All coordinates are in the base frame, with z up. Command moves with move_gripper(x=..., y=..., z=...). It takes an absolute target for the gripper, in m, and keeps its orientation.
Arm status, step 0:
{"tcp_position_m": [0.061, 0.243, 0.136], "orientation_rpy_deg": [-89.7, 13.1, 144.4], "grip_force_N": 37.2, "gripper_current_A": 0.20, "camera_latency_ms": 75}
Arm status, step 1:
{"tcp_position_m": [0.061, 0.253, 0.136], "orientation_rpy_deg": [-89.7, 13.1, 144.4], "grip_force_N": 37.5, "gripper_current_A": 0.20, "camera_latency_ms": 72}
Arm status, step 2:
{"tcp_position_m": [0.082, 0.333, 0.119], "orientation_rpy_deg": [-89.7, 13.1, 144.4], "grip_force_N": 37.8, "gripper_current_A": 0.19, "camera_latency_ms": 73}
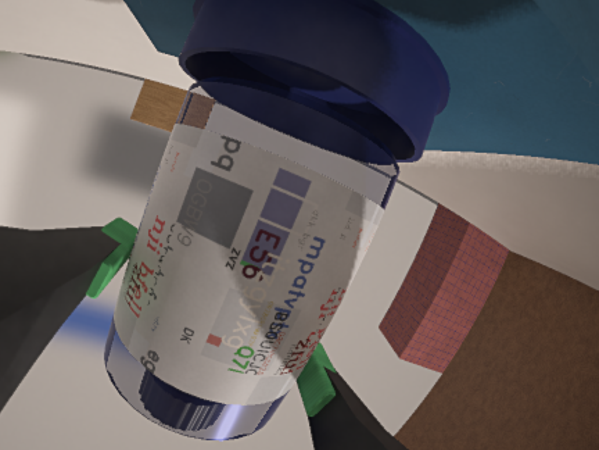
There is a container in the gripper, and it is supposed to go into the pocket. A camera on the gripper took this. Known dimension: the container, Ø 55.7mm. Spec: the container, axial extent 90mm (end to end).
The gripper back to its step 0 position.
move_gripper(x=0.061, y=0.243, z=0.136)

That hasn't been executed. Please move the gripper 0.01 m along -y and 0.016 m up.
move_gripper(x=0.082, y=0.323, z=0.135)
